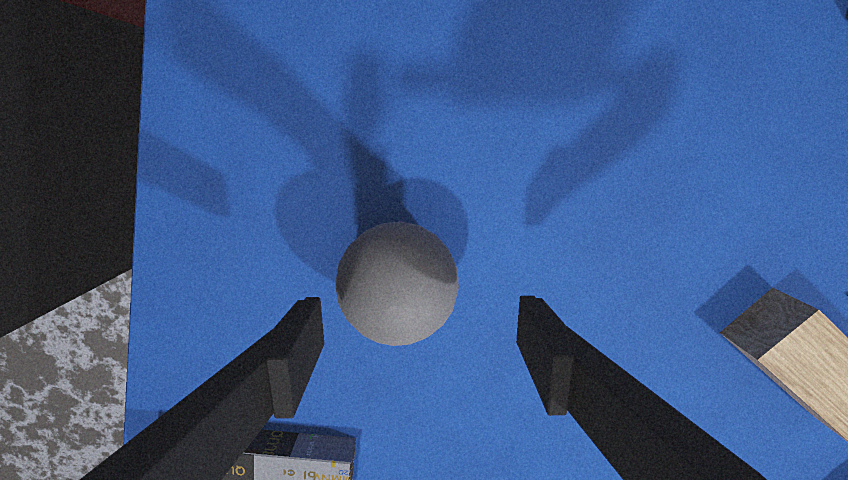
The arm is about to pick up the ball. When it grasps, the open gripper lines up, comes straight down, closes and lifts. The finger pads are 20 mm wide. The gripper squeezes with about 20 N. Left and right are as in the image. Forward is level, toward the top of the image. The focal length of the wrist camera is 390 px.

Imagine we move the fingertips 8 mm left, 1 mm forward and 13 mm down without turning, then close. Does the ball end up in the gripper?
No.

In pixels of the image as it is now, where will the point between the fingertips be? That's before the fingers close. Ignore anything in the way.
(403, 303)

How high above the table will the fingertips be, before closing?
57 mm
